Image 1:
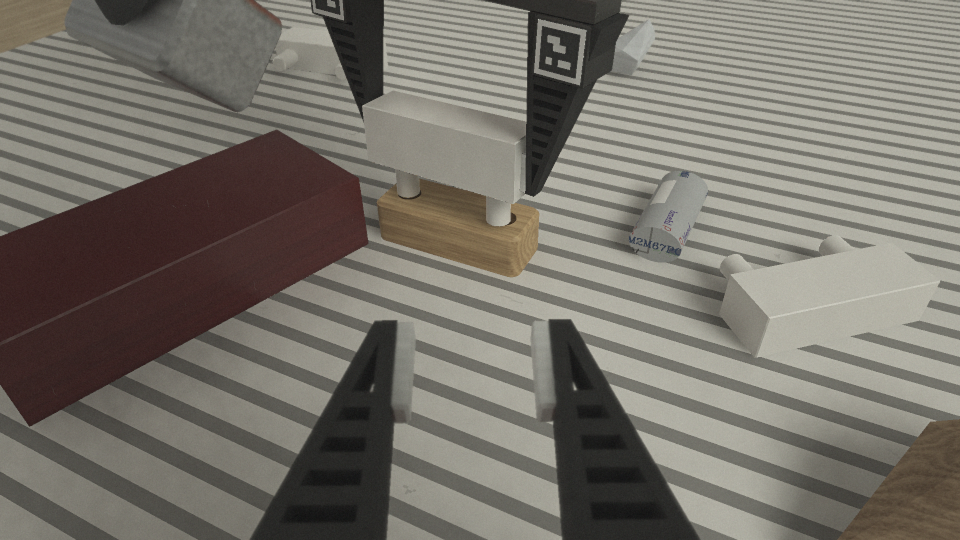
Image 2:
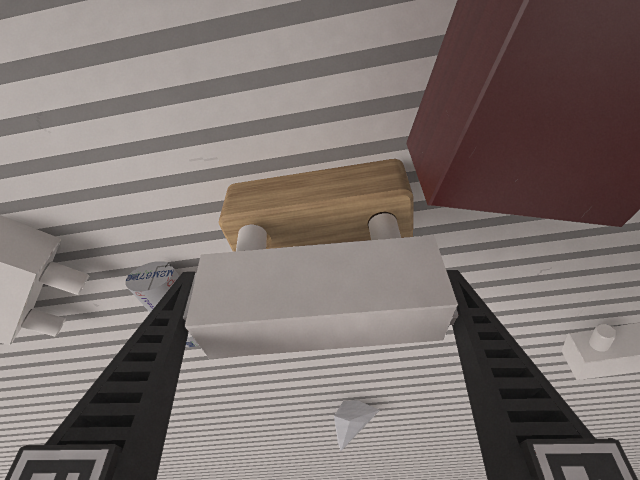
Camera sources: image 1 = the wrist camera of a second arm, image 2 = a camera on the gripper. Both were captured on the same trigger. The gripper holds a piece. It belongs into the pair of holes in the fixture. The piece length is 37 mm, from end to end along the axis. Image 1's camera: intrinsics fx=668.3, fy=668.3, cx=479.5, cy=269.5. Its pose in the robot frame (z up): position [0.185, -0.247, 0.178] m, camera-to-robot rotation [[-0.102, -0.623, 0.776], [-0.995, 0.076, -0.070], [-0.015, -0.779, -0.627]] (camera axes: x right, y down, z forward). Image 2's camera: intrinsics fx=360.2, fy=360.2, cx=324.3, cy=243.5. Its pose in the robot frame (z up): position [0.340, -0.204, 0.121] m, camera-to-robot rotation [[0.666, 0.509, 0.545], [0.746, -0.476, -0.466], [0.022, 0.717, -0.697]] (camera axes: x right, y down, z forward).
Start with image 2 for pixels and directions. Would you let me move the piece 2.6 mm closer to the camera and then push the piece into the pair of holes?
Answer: No. That move goes the wrong way. Tilt the piece's back end 3° closer to the camera, pivoting on its leading end. Turn it 6° counterclockwise, as seen from its back end. Shift the piece 2.6 mm farther from the camera. Then slide it straight in.
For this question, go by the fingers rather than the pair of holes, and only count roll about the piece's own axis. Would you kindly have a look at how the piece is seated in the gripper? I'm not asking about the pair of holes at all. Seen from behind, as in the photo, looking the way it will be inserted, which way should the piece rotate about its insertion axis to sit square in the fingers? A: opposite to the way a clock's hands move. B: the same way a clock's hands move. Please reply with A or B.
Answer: B
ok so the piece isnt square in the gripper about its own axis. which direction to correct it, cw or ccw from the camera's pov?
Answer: cw
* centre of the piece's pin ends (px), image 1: [451, 206]
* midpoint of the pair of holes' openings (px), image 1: [455, 205]
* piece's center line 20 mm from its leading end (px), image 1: [450, 158]
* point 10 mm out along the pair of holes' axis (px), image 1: [454, 182]
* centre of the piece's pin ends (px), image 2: [317, 227]
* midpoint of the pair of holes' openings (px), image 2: [318, 231]
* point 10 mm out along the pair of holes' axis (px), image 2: [318, 254]
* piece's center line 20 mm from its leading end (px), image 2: [320, 279]
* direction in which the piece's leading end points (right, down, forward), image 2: [-0.05, -0.75, 0.65]
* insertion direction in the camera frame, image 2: [-0.02, -0.72, 0.70]
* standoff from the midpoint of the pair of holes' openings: 0.9 mm
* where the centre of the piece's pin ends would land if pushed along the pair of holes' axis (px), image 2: [317, 225]
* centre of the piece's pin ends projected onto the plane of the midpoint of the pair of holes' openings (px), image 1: [452, 208]
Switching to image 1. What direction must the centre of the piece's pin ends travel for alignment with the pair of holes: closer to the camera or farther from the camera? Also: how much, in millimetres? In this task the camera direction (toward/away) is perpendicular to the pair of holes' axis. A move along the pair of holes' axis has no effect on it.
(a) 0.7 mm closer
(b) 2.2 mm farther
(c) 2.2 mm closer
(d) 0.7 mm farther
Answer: b
